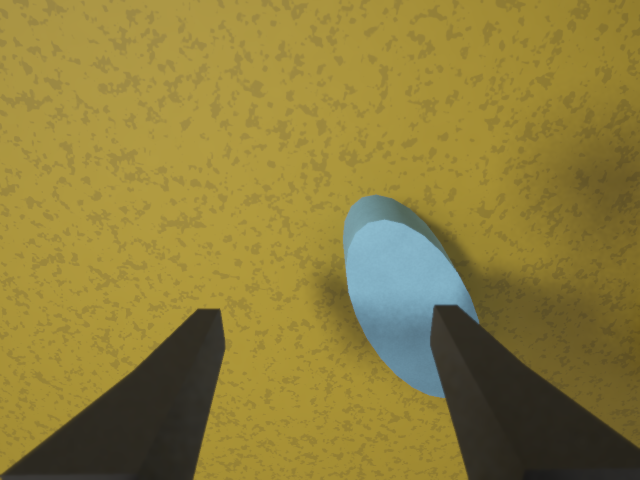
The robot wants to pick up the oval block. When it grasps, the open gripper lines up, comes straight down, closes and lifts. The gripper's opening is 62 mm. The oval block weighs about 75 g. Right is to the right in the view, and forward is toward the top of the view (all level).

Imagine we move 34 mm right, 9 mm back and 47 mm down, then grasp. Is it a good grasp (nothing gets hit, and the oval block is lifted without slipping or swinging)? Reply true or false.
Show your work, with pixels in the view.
Open fingertips: [333, 274] and [486, 272]
Their height above the table: 15 mm
Way in: clear.
The fingers overlap it by 11 mm from their tips.
Width at the pads: 48 mm
Once gripped, the pads press on it about 10° from head-on.
Weight: about 75 g
Center of mass: [411, 299], 15 mm horizontally from the middle of where it's gripped
The pads can hold that.
Answer: true
